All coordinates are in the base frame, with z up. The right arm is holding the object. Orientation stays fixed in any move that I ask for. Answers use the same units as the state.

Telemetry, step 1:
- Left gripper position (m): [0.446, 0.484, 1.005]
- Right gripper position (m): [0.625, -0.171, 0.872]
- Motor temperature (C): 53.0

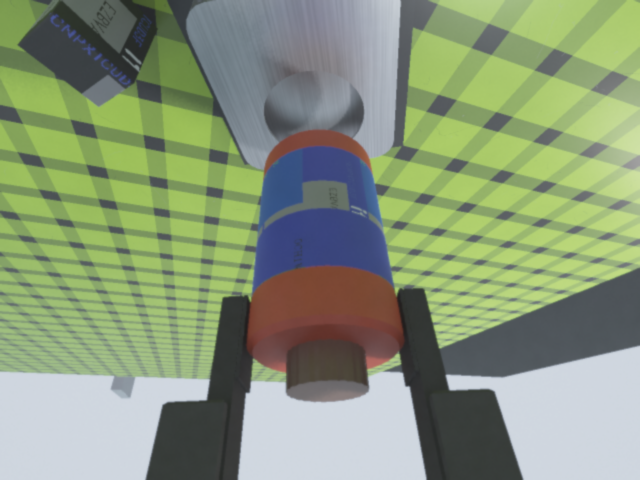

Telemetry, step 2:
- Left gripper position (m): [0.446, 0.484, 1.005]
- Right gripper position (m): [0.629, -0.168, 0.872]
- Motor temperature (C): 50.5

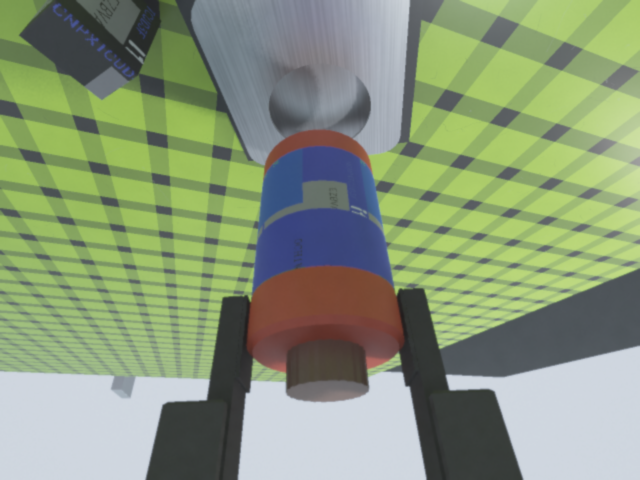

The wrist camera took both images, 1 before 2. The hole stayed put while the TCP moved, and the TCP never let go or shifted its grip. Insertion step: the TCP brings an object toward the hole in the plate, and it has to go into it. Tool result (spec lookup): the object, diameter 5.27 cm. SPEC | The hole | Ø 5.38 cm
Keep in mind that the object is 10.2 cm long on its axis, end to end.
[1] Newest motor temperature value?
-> 50.5 C
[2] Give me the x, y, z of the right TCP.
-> [0.629, -0.168, 0.872]
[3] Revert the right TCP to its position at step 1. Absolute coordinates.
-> [0.625, -0.171, 0.872]
